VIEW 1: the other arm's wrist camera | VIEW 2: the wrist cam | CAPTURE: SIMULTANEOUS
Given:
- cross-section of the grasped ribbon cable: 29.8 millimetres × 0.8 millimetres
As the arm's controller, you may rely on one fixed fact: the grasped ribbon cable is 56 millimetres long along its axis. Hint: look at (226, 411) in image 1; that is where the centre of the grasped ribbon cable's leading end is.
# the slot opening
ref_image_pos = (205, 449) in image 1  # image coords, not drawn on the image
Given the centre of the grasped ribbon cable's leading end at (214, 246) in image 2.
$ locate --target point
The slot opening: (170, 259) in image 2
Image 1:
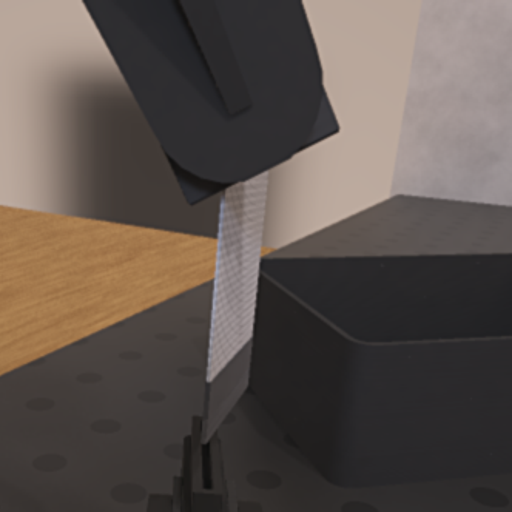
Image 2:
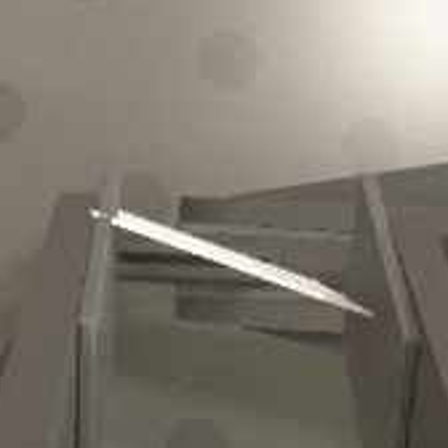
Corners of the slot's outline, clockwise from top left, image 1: (200, 419), (208, 419), (212, 488), (202, 488)
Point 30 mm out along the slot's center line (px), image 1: (218, 291)
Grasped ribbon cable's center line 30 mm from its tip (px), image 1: (243, 235)
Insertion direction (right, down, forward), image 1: [-0.05, 0.95, 0.31]
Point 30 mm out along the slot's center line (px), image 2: (168, 270)
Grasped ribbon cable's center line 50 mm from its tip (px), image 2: (230, 261)
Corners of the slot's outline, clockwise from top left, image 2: (71, 249), (269, 259), (269, 270), (71, 260)
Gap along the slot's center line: 10.4 mm
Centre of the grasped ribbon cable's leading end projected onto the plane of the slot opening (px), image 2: (212, 244)
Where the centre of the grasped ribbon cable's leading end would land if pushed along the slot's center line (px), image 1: (221, 465)

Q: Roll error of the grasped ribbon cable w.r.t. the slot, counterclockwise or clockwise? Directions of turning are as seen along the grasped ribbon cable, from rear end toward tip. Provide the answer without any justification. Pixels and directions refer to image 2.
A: Clockwise

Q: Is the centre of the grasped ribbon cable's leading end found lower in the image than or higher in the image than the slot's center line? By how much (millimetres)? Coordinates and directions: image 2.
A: Higher, 2.4 mm

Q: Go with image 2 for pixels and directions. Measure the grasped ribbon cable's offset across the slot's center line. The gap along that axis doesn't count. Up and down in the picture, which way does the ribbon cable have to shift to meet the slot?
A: Down

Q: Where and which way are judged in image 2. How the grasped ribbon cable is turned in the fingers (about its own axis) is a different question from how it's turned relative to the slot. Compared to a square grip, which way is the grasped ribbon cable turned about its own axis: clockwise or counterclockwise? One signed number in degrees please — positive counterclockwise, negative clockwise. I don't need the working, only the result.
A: -17
